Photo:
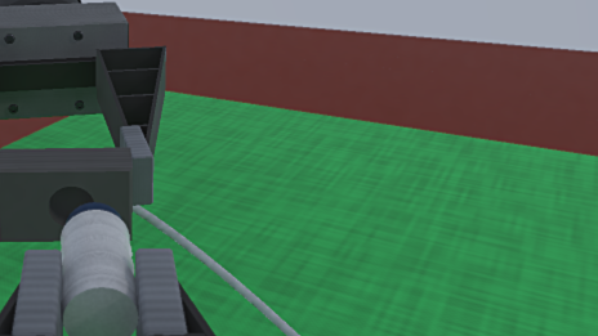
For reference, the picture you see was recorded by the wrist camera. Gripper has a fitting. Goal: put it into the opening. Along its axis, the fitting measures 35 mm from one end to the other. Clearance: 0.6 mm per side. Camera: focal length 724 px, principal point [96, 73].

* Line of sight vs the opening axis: 30 degrees
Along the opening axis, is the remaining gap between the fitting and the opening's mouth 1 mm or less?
No
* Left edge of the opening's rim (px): [48, 206]
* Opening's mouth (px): [71, 207]
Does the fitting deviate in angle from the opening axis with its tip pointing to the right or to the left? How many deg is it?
2 degrees left
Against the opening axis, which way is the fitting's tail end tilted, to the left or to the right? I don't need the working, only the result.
Right
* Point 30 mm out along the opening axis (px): [68, 258]
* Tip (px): [94, 226]
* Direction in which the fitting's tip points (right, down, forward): [-0.04, -0.33, 0.94]
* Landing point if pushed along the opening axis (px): [94, 130]
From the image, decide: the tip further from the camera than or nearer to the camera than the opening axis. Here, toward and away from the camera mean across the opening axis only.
Nearer
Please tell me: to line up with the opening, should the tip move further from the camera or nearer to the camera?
Further
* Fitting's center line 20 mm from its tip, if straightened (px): [94, 275]
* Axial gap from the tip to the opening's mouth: 58.2 mm
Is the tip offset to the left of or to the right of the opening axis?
Right
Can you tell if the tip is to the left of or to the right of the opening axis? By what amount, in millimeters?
6.6 mm right
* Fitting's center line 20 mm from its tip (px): [97, 274]
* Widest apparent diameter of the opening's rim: 47 px
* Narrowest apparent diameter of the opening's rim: 41 px
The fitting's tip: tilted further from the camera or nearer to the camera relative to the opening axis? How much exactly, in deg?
0 degrees
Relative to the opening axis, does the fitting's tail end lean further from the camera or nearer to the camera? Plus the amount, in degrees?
0 degrees
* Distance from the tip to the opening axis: 29.4 mm
